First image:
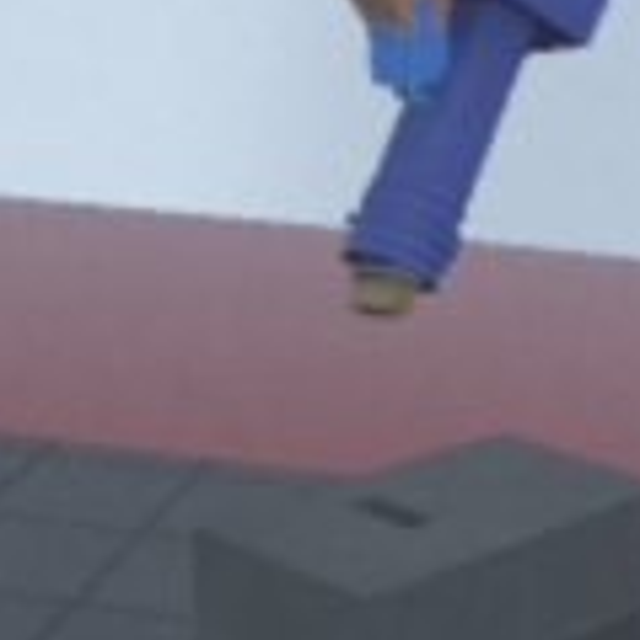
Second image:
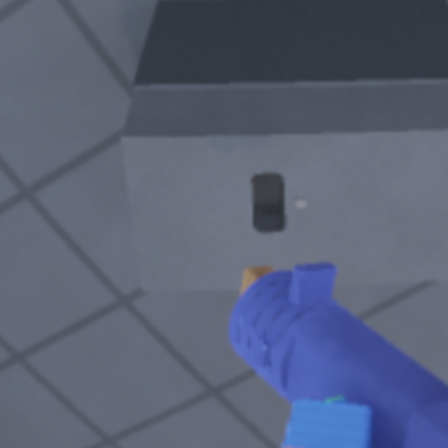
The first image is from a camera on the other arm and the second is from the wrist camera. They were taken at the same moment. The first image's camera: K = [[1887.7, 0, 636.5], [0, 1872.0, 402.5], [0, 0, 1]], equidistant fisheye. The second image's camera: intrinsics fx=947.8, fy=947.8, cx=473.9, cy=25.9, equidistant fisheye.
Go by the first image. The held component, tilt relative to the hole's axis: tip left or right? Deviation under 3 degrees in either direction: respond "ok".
Left
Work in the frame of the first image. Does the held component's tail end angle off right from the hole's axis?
Yes
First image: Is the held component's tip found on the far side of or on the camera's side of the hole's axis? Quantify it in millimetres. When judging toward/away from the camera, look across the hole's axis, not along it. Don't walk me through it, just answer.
0.2 mm to the camera's side
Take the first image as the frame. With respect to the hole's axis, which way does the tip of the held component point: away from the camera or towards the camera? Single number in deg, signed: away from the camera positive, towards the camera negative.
-27.1
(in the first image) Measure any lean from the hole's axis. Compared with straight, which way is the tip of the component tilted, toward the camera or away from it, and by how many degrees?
Toward the camera, 27.1°
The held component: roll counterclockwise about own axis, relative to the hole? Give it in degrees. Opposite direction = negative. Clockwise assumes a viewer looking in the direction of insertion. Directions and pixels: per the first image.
-15.6
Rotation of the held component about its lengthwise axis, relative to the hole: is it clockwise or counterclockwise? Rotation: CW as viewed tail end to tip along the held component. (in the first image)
Clockwise
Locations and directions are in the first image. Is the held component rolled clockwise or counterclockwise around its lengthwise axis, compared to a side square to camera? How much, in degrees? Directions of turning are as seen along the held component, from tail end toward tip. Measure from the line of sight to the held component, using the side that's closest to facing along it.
Hard to tell from this view: somewhere between 22.0 degrees counterclockwise and 53.0 degrees counterclockwise. I'd look again from closer, or from another side.
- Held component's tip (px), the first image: (374,311)
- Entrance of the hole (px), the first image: (390,512)
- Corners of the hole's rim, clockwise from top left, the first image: (344,504), (372,495), (436,520), (408,529)
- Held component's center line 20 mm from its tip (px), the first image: (424,180)
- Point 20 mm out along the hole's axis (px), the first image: (397,378)
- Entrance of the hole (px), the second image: (268,203)
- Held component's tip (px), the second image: (251,298)
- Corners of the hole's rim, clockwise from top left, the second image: (250,173), (283,172), (286,232), (254,233)
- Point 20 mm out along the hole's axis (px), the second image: (269,272)
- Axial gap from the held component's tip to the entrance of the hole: 29.6 mm
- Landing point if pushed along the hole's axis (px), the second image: (252,191)
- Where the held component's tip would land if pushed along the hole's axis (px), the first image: (364,511)
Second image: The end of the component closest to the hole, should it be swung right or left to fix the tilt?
It should be swung right.
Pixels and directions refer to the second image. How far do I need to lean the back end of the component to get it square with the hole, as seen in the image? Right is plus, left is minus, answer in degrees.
-31.0°
